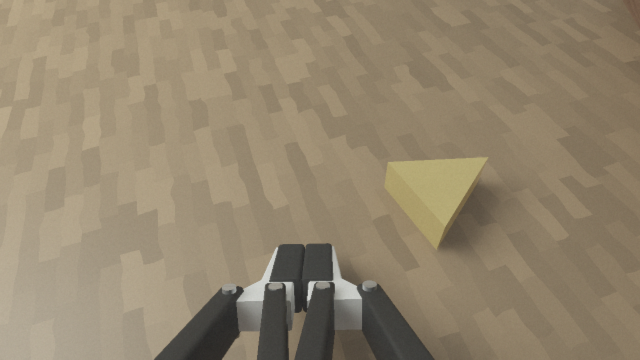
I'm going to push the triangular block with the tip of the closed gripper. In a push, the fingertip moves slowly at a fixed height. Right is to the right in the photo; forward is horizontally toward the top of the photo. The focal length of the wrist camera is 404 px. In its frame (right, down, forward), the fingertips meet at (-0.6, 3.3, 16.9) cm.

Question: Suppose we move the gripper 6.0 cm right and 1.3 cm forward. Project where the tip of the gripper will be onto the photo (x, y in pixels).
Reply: (445, 230)

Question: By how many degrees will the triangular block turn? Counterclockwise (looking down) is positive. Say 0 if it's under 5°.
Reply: 36
